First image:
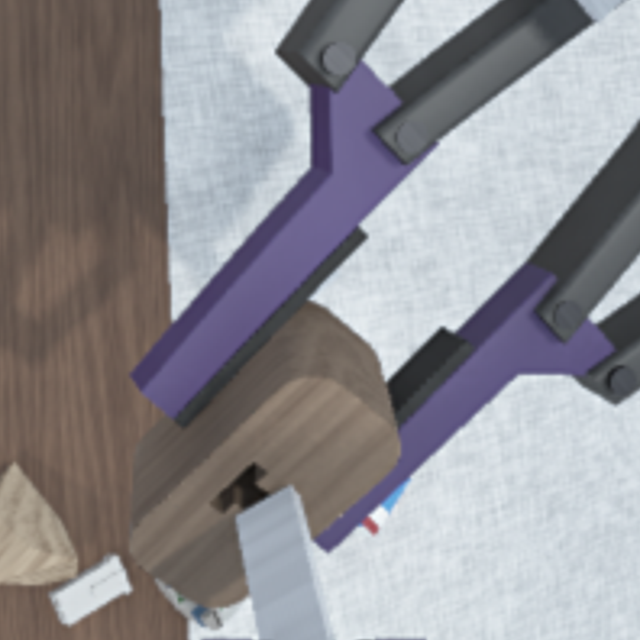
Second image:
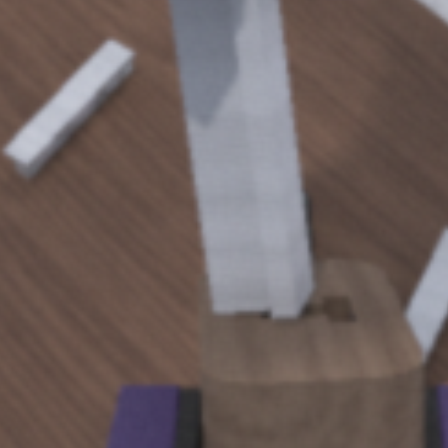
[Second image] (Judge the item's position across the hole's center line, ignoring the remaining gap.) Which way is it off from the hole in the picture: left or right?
Left

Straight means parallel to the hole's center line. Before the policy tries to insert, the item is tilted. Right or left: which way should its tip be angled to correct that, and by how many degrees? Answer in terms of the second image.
Left, 5 degrees

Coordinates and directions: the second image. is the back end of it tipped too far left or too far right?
left

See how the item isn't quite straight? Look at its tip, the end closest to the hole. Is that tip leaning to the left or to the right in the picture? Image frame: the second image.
Right
